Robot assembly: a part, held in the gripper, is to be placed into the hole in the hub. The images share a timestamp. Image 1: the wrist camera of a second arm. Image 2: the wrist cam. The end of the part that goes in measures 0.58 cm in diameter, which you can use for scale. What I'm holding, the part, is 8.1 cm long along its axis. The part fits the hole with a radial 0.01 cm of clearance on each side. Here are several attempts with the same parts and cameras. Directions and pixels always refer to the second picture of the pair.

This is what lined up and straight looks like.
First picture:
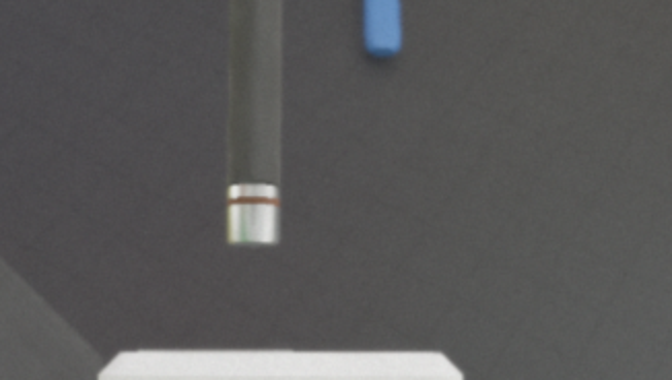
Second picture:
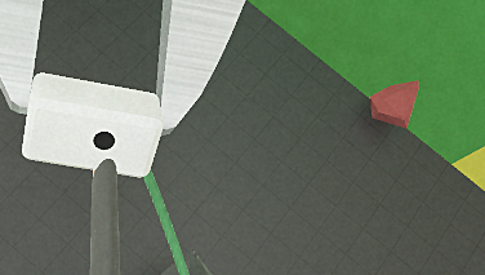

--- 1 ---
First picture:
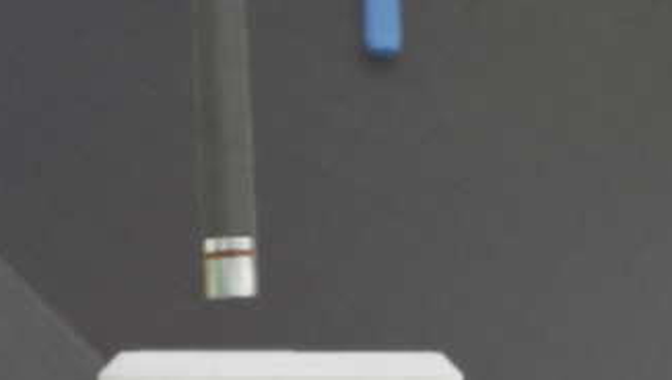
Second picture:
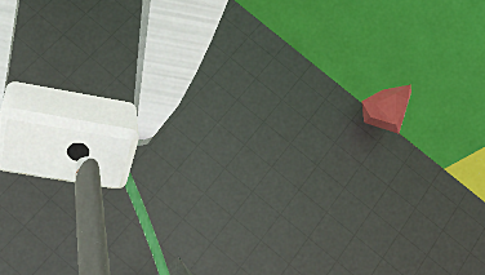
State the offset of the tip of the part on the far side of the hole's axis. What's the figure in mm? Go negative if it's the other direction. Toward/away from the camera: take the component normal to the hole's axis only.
0

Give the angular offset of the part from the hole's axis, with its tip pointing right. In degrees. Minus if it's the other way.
-4

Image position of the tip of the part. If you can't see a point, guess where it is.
(86, 165)

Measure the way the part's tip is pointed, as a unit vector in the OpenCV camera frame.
[-0.08, -0.64, 0.76]

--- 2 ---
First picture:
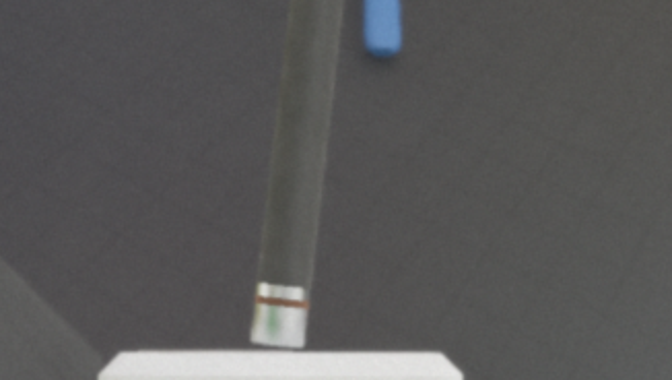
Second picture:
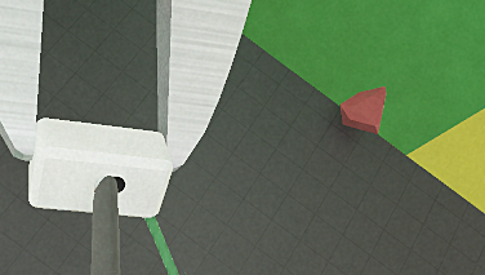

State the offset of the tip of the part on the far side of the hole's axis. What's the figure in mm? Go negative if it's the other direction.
-2

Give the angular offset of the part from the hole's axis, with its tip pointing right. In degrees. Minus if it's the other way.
+5

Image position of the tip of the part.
(105, 184)

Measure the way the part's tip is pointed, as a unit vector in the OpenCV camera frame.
[-0.02, -0.58, 0.82]

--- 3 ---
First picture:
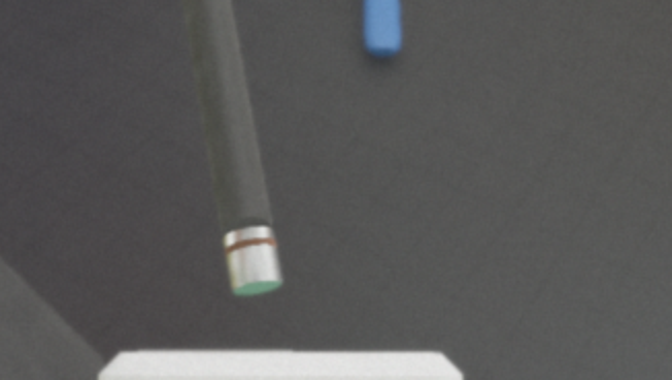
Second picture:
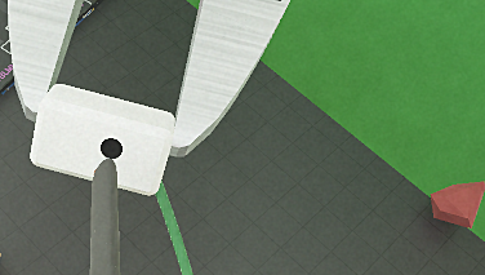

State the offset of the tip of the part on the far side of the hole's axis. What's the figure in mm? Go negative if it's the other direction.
+2

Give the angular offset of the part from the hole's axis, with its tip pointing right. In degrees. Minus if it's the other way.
-12

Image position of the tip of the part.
(104, 166)

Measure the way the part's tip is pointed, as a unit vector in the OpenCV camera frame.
[-0.02, -0.64, 0.77]
